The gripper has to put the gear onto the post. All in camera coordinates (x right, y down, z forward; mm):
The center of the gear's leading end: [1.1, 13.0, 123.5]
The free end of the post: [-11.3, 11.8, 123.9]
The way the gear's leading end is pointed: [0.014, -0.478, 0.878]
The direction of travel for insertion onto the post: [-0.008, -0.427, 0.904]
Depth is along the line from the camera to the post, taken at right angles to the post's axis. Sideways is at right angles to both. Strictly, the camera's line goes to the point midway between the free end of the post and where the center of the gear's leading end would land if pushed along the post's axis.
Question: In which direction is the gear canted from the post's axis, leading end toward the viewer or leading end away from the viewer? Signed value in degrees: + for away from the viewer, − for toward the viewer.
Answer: -3
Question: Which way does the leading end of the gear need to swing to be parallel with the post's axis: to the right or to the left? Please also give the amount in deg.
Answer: left, 1 deg
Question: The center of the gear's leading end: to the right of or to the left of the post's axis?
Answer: right
